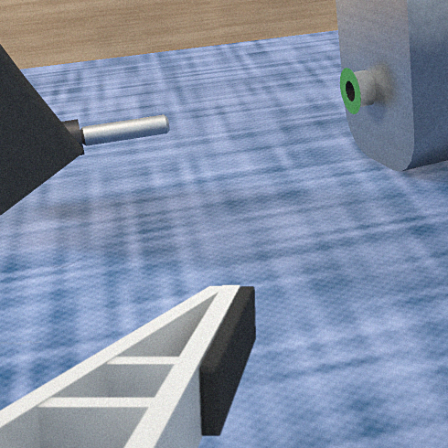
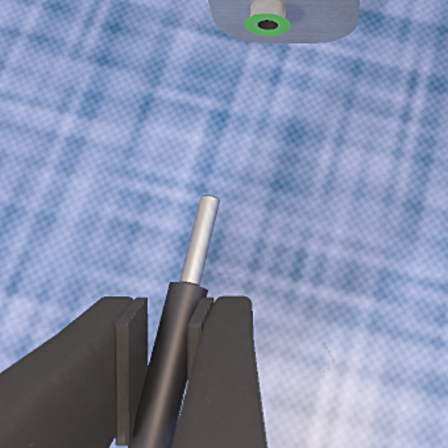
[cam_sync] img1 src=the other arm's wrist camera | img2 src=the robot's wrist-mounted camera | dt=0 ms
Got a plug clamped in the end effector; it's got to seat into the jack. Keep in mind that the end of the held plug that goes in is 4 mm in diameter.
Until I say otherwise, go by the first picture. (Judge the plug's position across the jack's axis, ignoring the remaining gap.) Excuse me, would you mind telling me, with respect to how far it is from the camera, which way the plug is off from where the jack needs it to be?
Too far from the camera

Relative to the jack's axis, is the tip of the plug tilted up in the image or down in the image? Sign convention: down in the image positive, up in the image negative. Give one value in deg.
3

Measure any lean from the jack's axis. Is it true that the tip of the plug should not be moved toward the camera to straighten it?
Yes
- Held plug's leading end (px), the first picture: (168, 123)
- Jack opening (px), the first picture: (350, 91)
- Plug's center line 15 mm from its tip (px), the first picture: (96, 134)
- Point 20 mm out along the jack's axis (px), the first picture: (264, 108)
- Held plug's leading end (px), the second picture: (210, 196)
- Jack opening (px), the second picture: (267, 24)
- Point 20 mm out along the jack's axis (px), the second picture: (264, 109)
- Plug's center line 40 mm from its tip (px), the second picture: (158, 410)
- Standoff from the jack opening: 38.1 mm
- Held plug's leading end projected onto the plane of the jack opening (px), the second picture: (222, 29)
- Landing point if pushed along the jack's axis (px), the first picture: (331, 91)
